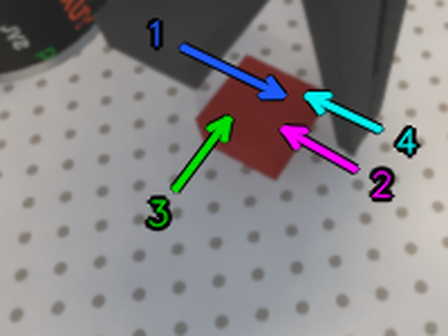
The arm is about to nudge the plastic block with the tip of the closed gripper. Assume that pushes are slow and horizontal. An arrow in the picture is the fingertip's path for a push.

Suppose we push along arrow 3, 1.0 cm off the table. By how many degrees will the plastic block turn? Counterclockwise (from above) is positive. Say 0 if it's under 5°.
-23

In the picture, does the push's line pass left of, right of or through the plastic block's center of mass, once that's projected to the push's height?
Left of it

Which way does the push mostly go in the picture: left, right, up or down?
up
